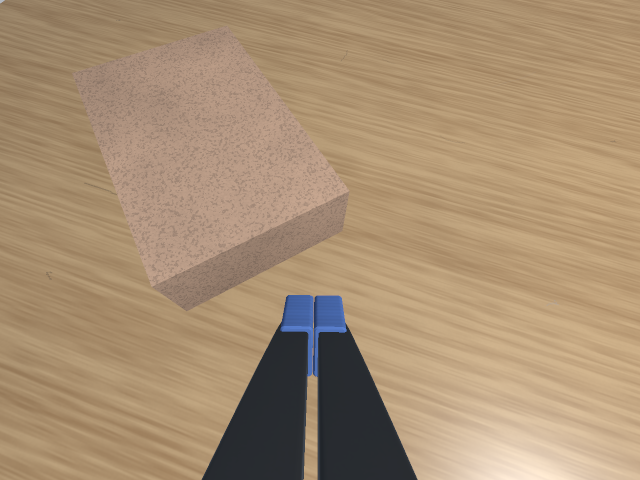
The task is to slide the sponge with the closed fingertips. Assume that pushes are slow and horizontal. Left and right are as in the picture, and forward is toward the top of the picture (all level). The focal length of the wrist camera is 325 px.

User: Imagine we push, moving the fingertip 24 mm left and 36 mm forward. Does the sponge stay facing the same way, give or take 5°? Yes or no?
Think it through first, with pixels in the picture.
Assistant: The push goes from (313, 317) to (250, 221).
In the picture, it goes mostly up.
The center of mass is at (209, 153). Projected to the push's height, it's at (213, 163).
The push's line passes through the center of mass.
Pushing up, through the center of mass, slides it with almost no turn.
Answer: Yes

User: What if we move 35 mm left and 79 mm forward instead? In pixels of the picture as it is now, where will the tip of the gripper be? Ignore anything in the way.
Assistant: (235, 134)

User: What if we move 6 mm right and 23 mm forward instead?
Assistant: (331, 253)

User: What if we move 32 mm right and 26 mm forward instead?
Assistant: (402, 245)

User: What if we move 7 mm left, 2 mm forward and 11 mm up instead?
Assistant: (289, 303)

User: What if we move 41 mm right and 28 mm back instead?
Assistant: (450, 411)
